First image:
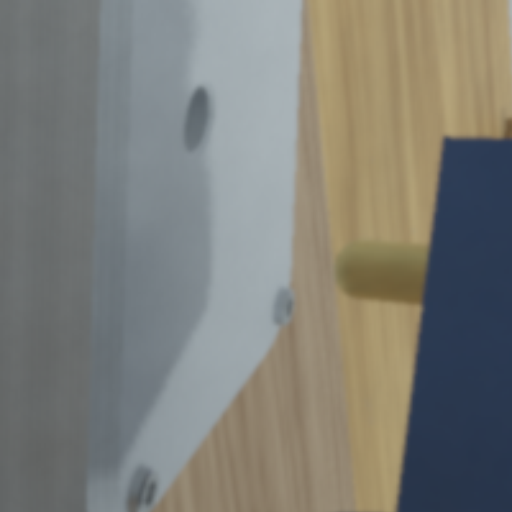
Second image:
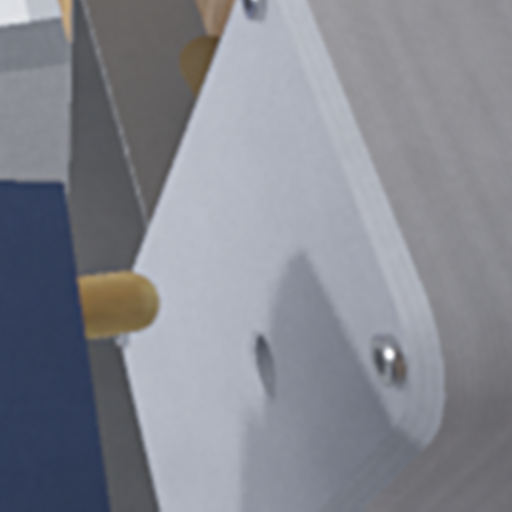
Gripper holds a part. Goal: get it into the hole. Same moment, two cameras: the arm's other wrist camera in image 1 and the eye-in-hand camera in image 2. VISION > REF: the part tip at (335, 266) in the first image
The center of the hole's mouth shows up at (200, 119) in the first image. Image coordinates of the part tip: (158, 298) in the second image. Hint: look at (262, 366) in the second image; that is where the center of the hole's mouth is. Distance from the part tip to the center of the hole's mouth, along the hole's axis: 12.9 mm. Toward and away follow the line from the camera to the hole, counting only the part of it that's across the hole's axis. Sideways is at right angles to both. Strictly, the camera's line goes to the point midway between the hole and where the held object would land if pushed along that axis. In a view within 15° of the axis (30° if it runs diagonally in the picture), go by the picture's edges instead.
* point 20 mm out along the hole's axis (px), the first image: (408, 140)
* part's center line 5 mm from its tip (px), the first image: (386, 271)
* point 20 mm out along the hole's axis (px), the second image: (70, 389)
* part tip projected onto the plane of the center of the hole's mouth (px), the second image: (289, 284)
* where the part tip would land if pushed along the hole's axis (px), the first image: (206, 251)

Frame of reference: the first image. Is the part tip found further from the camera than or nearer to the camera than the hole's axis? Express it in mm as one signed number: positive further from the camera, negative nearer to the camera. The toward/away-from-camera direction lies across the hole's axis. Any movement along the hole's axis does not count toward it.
8

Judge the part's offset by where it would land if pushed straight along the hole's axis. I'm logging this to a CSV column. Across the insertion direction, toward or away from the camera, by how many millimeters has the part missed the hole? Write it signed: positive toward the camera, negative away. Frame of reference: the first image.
-8

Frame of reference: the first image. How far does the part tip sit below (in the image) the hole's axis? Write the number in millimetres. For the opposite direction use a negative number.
12

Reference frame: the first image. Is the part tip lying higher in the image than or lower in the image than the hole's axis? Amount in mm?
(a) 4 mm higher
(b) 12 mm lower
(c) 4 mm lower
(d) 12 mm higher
b

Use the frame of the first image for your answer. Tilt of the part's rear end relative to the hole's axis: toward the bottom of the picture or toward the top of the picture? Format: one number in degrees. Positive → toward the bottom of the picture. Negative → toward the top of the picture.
-1
